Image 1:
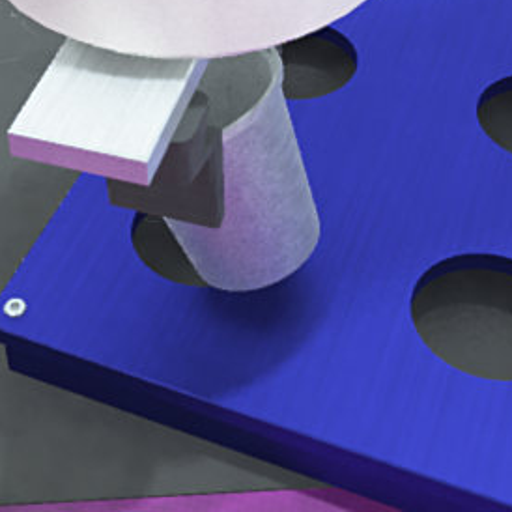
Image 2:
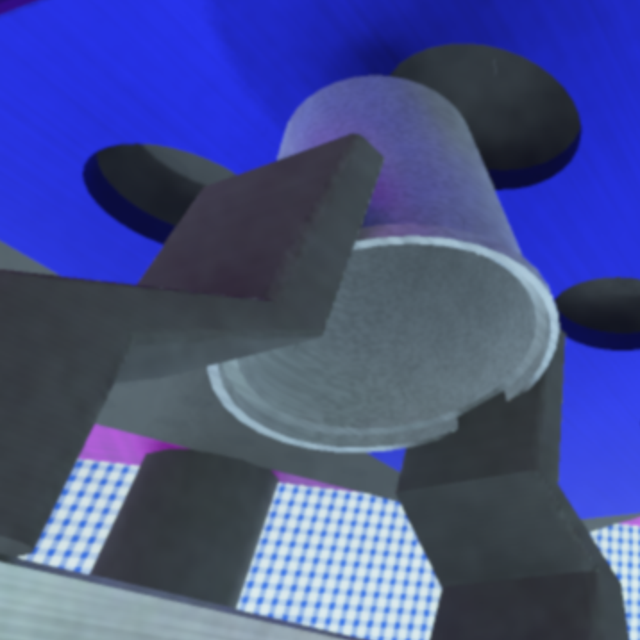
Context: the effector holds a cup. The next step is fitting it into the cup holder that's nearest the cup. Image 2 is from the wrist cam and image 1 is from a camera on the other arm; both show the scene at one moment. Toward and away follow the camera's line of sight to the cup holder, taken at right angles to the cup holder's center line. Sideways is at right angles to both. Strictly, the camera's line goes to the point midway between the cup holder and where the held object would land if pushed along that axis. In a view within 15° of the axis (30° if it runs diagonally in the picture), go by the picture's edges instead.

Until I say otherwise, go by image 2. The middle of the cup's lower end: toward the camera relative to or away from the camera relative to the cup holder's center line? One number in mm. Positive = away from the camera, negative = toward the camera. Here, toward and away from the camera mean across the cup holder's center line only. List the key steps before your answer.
Image 2: leading end at (382, 153), cup holder at (483, 124)
Image 1: leading end at (256, 241), cup holder at (203, 229)
Let g be the gap along the axis, d the offset away from image 2's camera, and s the offset to the right in image 2
s ≈ -14.1 mm
In image 2 it looks 8.5 mm out along the axis: 0.7 g + 0.71 d + 0.06 s = 8.5
In image 1 it looks 11.5 mm across the axis (right is positive): 0.92 d - 0.4 s = 11.5
Solving: g = 6.9 mm, d = 6.4 mm
Final answer: +6.4
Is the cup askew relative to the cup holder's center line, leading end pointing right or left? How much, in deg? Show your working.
Leading end at (382, 153)
30 mm back along its center line: (392, 283)
If it were straight, that would be at (328, 309)
The difference has a component of 56.0 px right
At about 7.91 px/mm, that's 56.0 / 7.91 = 7.1 mm
Its back end leans asin(7.1 / 30) = 14° that way, so its leading end points left
Final answer: 14° left
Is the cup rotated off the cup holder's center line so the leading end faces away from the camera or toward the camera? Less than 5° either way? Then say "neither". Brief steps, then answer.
If it were straight, the cup would be seen about 49° from end-on
It's seen about 35° from end-on
Its back end leans 49 - 35 = 14° toward the camera, so its leading end points away from the camera
Final answer: Away
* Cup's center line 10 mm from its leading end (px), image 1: (241, 207)
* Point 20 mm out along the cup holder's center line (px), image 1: (200, 166)
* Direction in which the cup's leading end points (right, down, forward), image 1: [0.36, 0.83, 0.43]
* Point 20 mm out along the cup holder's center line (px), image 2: (463, 214)
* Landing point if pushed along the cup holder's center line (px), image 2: (392, 125)
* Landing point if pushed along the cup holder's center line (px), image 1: (256, 262)
